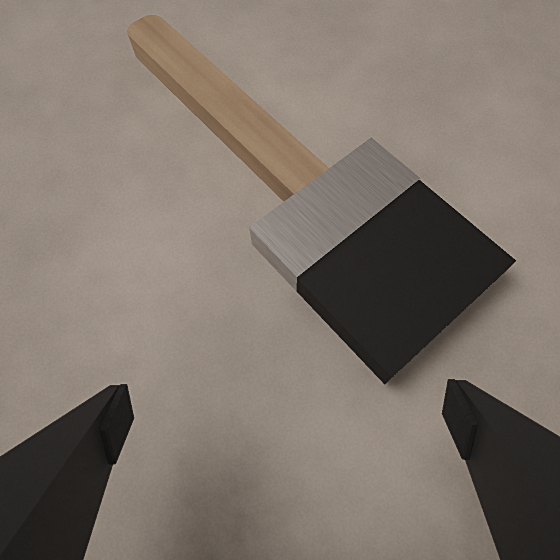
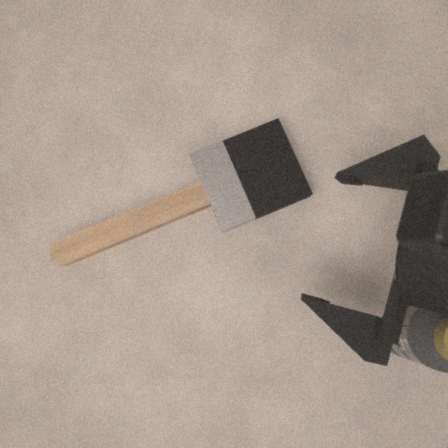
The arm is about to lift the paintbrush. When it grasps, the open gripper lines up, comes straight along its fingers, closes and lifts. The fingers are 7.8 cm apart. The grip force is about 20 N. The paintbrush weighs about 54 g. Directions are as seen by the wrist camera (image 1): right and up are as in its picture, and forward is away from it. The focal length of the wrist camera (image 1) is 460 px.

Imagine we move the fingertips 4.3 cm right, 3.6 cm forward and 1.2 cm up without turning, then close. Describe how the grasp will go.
It slips out of the fingers as they lift.

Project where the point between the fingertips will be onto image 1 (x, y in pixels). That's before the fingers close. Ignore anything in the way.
[417, 333]

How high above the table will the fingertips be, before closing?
1.1 cm

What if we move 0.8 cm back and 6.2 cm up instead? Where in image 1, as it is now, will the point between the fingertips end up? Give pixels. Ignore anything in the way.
[287, 141]

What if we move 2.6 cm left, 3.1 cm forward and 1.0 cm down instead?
[202, 403]
